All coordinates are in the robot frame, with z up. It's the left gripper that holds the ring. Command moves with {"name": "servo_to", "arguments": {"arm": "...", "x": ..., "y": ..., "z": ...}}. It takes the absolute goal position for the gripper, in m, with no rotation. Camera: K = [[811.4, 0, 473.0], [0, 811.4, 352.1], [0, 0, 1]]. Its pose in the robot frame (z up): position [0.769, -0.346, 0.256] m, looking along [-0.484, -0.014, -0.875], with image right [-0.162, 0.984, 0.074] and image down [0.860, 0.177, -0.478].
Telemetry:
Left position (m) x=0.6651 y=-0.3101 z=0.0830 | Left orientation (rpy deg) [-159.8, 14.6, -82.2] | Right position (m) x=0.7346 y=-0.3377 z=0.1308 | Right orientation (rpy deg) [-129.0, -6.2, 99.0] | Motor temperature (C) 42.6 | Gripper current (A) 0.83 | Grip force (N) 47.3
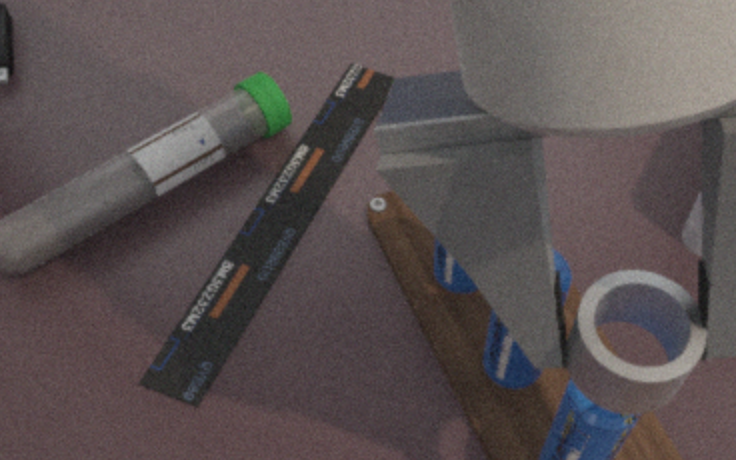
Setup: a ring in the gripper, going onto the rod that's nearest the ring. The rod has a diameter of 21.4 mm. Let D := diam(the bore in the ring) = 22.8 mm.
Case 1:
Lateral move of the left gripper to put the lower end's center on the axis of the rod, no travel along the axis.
{"name": "servo_to", "arguments": {"arm": "left", "x": 0.6652, "y": -0.3102, "z": 0.0830}}
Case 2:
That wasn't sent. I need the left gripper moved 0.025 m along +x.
{"name": "servo_to", "arguments": {"arm": "left", "x": 0.6901, "y": -0.3101, "z": 0.0830}}
